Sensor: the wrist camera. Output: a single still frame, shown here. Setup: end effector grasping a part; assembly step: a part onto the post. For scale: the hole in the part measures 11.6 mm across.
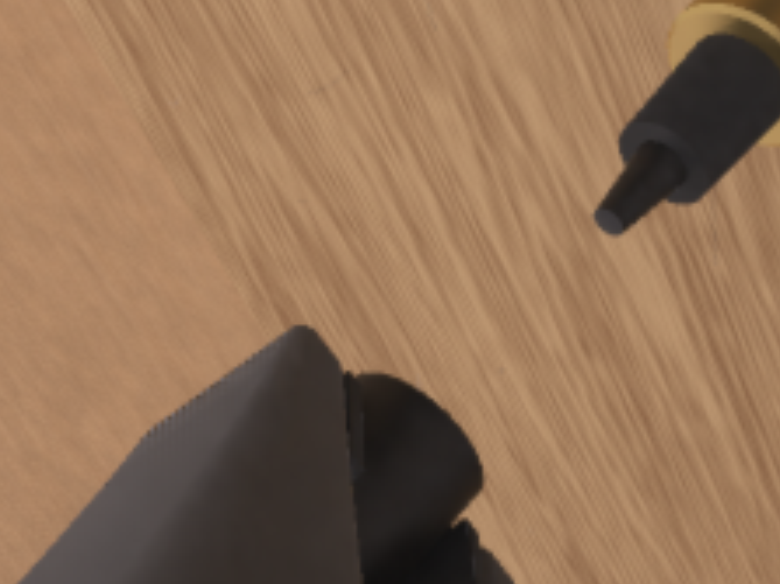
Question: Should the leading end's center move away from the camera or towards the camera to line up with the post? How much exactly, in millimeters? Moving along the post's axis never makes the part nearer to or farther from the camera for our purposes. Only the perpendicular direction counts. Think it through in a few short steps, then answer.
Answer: Leading end at [417, 434], post at [608, 222]
Gap along the axis ≈ 26.1 mm
Pushed straight on, it lands at [590, 244]
Its miss has a component of 27.8 px away from the camera
Scale that way ≈ 6.16 px/mm
Offset = 27.8 / 6.16 = 4.5 mm
Answer: 4.5 mm towards

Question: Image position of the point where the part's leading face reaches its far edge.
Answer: [393, 460]

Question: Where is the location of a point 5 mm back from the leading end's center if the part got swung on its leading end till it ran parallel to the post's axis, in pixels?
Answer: [381, 473]

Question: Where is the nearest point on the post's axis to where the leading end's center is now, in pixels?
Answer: [431, 415]
